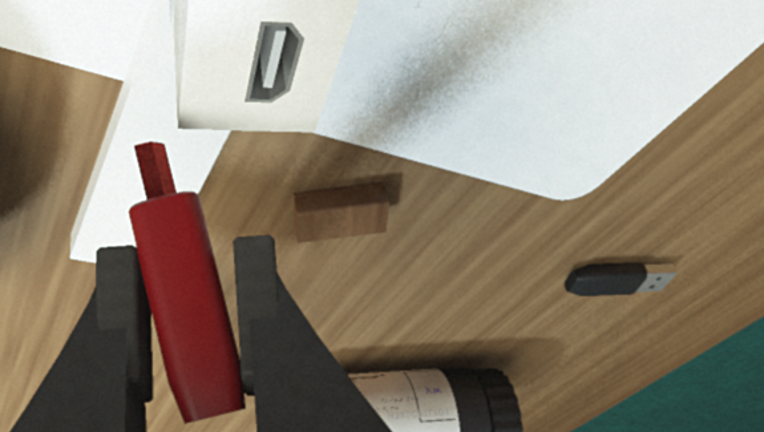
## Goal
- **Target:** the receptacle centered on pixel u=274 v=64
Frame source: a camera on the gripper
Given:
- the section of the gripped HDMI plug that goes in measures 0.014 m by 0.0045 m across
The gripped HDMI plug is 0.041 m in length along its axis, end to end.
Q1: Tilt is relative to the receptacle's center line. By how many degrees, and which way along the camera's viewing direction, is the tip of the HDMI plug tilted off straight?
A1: 18° toward the camera

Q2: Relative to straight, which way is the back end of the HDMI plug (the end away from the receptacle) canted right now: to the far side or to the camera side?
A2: Far side

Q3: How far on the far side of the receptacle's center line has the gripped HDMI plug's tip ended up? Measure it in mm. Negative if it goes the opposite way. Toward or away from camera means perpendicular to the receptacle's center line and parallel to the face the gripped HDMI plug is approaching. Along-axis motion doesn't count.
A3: 11.3

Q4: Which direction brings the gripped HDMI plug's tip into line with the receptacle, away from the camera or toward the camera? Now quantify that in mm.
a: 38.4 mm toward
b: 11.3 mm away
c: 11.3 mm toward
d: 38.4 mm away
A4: c

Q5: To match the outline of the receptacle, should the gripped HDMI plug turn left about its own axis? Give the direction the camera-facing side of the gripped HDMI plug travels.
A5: no

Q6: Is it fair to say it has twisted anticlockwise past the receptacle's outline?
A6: Yes

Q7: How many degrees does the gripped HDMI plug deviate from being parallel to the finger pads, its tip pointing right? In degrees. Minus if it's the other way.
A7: -10

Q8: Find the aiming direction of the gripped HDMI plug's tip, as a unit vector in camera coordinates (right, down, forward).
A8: [-0.24, -0.96, 0.13]

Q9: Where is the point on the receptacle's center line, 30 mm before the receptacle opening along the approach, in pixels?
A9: (295, 246)

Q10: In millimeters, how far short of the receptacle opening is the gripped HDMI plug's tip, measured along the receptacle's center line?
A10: 6.1 mm

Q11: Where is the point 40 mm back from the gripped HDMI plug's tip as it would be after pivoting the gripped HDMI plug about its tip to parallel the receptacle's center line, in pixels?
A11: (159, 406)

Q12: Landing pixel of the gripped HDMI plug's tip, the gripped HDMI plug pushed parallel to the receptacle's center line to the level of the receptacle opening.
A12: (152, 124)
